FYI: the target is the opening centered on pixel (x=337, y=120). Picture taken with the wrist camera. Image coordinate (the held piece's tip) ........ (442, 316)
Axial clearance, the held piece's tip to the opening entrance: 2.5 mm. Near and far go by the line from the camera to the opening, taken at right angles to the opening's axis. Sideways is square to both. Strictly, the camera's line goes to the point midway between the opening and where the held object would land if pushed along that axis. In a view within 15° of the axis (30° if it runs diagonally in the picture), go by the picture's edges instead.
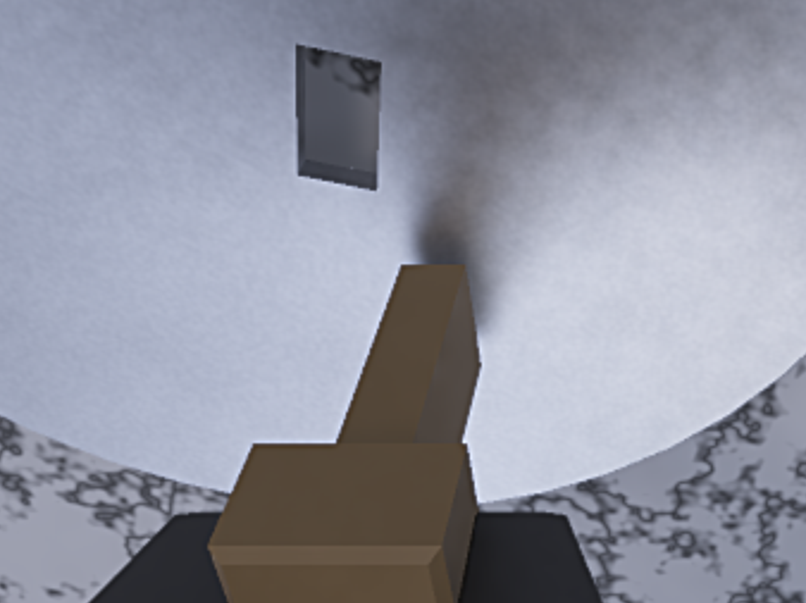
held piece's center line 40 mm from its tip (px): (356, 598)
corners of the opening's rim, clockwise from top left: (295, 43), (381, 61), (377, 191), (297, 175)
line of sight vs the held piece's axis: 35 deg
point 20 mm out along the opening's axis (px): (278, 237)
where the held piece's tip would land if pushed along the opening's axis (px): (447, 302)
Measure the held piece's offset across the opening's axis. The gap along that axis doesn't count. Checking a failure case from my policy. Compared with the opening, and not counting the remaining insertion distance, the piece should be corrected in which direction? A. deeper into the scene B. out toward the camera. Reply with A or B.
B
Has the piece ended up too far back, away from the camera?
Yes
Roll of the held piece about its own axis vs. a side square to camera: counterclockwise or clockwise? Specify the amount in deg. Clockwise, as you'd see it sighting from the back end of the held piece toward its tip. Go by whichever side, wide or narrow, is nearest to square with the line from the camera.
counterclockwise, 22 deg
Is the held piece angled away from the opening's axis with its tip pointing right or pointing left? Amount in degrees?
0 deg
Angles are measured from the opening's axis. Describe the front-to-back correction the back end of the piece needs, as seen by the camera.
Leaning away from the camera
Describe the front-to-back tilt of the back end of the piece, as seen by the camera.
Leaning toward the camera
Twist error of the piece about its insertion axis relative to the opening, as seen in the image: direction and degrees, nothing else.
counterclockwise 12°
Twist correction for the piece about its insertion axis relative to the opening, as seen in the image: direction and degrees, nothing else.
clockwise 12°
